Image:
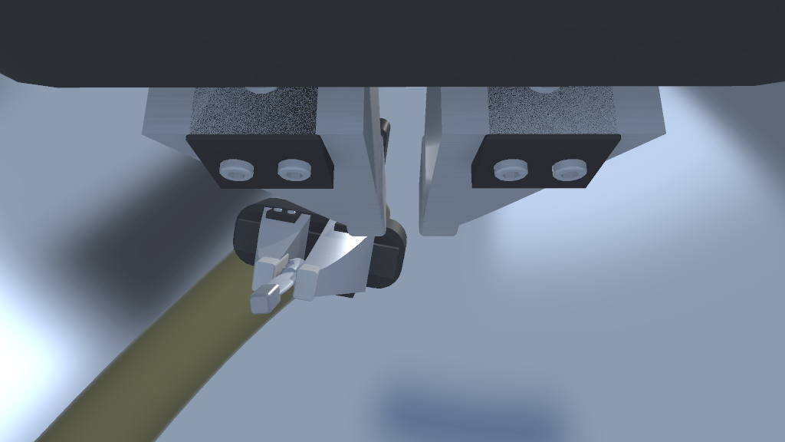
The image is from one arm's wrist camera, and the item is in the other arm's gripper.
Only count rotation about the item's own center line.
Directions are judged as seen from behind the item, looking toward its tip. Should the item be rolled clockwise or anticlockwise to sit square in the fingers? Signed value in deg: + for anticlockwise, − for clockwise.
14
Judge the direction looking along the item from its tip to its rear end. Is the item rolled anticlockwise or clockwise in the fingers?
anticlockwise
